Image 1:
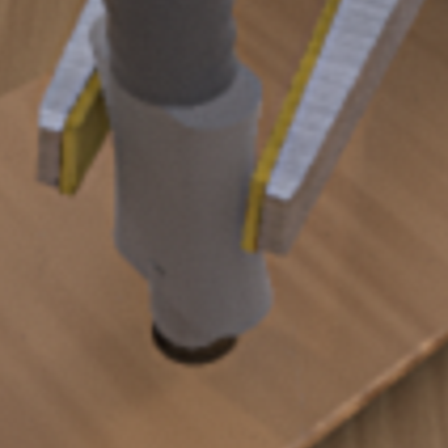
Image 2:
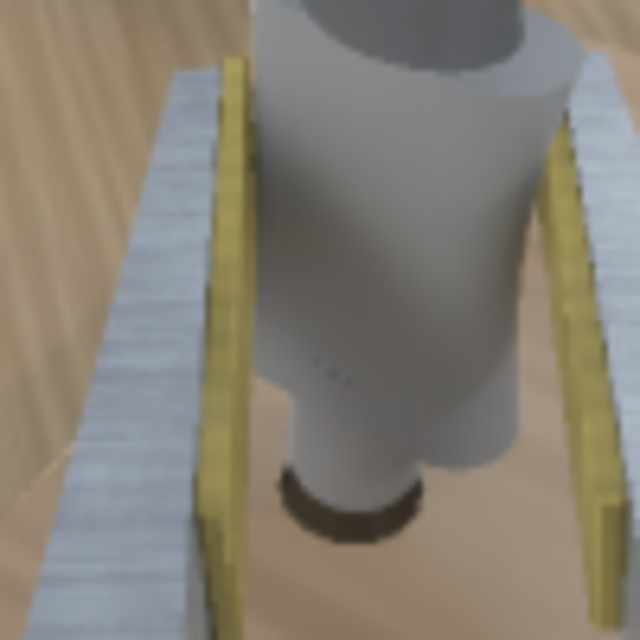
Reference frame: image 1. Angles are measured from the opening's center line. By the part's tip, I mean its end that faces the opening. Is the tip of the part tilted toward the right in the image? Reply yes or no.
yes
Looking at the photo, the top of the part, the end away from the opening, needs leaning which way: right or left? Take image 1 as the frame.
right
